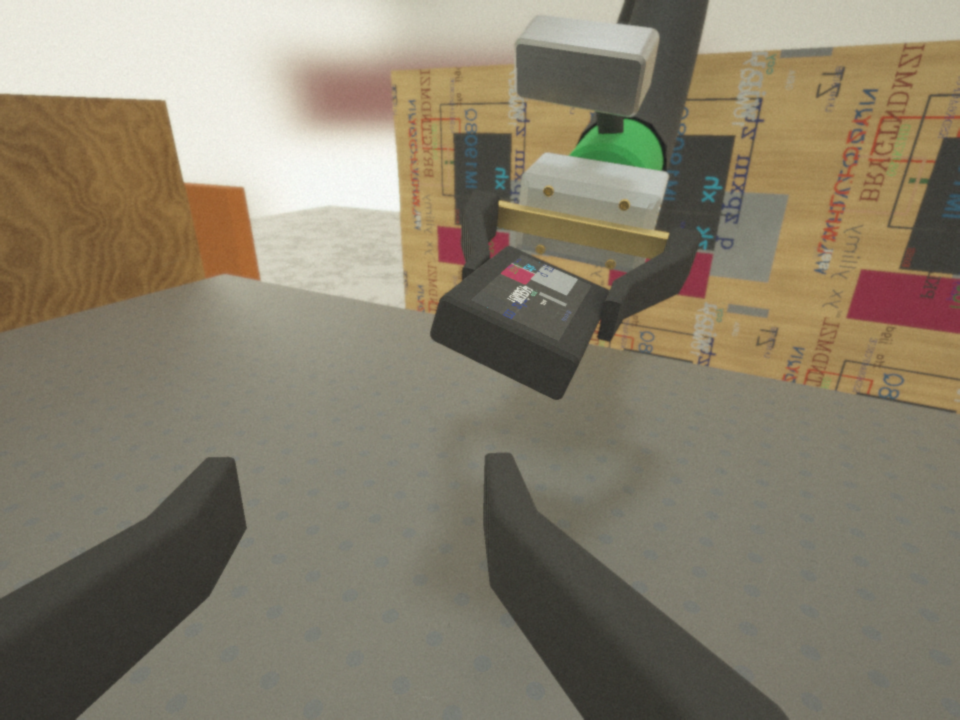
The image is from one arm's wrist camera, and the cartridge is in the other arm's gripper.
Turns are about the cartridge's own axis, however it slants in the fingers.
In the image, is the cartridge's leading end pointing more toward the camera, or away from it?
toward
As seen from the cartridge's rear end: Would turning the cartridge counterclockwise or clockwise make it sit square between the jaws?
clockwise
